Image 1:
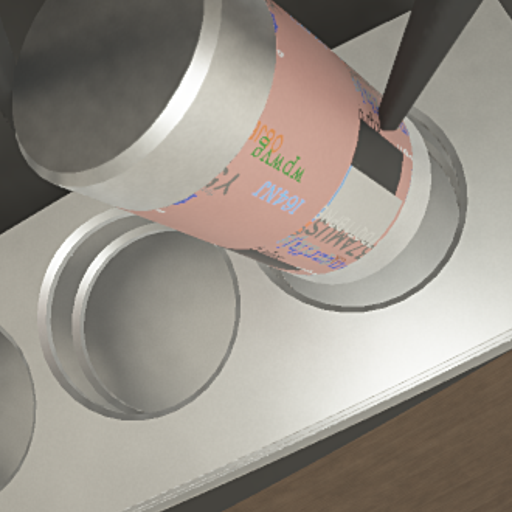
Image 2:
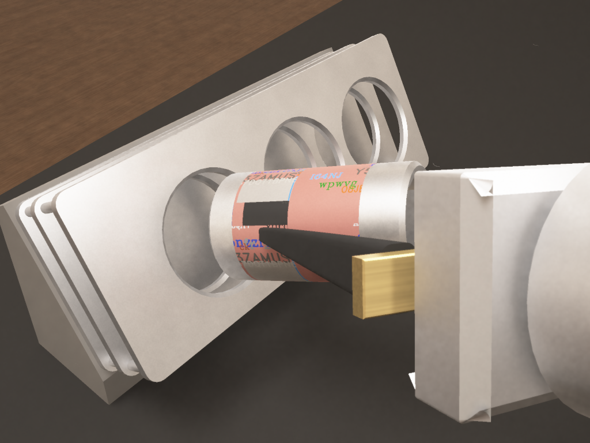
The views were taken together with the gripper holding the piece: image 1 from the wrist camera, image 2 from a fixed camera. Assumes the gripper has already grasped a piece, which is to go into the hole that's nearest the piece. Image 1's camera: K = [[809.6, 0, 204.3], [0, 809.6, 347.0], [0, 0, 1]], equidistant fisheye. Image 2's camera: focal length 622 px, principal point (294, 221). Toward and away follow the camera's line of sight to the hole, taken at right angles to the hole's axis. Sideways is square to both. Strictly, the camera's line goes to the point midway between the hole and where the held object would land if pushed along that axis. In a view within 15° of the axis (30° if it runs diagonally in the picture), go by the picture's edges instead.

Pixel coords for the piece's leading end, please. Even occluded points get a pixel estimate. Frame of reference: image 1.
(343, 190)

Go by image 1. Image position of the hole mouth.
(351, 197)

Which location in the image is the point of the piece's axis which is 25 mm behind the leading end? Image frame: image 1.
(294, 160)

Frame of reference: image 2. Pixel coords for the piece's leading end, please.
(237, 226)

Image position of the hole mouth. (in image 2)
(219, 232)

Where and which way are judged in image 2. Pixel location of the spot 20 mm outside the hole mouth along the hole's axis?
(243, 229)

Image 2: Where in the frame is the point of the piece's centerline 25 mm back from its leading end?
(282, 225)

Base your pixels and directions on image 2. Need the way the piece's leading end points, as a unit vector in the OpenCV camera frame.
[-0.89, 0.02, 0.46]

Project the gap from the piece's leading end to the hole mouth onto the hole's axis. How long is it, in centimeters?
1.44 cm

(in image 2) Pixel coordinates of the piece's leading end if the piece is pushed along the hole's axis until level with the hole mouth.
(219, 228)

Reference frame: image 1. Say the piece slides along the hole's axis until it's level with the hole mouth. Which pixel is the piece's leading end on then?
(350, 204)

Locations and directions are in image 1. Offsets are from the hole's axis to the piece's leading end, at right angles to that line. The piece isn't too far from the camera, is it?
No, it isn't.

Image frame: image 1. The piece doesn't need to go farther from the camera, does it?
Yes, it does.

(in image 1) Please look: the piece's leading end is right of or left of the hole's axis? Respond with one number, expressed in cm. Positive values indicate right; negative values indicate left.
-0.10

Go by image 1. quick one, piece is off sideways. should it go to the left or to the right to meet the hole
to the right

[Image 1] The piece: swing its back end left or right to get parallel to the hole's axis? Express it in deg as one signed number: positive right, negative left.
17

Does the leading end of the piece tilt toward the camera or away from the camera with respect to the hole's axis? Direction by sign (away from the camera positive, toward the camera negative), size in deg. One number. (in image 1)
-11

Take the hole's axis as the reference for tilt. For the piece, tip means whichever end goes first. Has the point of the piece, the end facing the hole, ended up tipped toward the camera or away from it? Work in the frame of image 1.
Toward the camera

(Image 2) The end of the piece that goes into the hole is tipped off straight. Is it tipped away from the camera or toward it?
toward

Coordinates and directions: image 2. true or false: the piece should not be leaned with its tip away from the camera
false
